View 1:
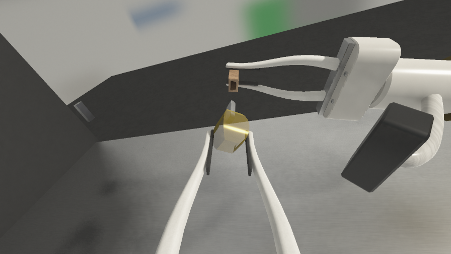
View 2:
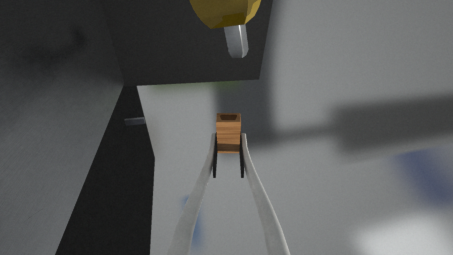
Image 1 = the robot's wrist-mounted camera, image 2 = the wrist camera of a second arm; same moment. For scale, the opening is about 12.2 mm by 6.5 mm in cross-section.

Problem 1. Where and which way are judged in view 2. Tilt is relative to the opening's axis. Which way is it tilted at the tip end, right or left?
right
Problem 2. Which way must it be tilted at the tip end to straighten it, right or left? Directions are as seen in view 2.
left
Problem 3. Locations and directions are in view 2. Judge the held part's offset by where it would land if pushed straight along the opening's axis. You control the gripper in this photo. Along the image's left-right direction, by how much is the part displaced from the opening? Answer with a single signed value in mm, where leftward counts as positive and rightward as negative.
-5.4 mm
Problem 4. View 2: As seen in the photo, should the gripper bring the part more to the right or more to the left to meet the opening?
It should bring it more to the left.
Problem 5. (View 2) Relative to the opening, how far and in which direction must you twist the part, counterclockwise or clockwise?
Twist it 24.3° counterclockwise.
